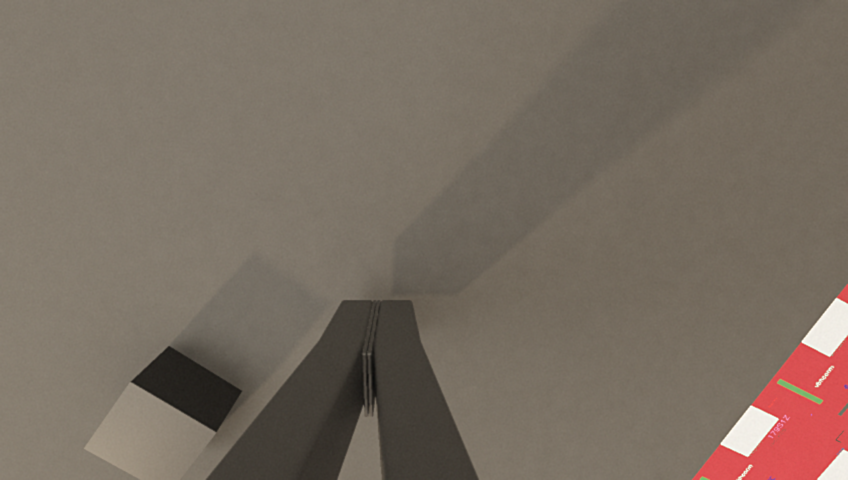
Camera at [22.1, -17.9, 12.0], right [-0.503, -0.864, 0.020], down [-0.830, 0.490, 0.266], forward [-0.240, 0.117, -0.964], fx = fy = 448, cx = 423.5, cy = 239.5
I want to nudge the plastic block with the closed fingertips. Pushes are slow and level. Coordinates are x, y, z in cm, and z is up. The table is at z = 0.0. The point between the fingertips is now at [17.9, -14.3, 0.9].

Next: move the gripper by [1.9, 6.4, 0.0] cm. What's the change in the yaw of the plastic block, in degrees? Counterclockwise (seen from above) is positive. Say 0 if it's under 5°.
38
